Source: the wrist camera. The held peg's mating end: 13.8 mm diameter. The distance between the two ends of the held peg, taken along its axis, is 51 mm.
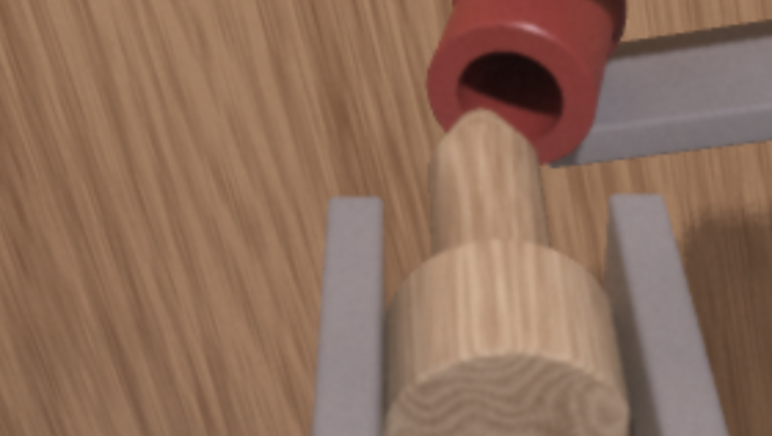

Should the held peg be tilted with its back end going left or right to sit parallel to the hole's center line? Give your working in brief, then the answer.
Tip at [480, 129]
30 mm back along its center line: [494, 291]
If it were straight, that would be at [428, 285]
The difference has a component of 65.6 px right
At about 9.11 px/mm, that's 65.6 / 9.11 = 7.2 mm
Its back end leans asin(7.2 / 30) = 14° that way, so its tip points left
Answer: left
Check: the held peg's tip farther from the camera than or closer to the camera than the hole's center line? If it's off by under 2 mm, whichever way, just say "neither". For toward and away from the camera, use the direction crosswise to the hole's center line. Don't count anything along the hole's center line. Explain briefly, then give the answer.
Tip at [480, 129], hole at [509, 97]
Gap along the axis ≈ 3.5 mm
Pushed straight in, it lands at [485, 114]
Its miss has a component of 24.2 px farther from the camera
Scale that way ≈ 6.2 px/mm
Offset = 24.2 / 6.2 = 3.9 mm
Answer: farther
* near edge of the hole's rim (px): [523, 54]
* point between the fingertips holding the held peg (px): [493, 270]
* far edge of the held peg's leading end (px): [474, 149]
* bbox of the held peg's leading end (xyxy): [455, 109, 504, 149]
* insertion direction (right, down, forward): [0.26, -0.41, 0.87]
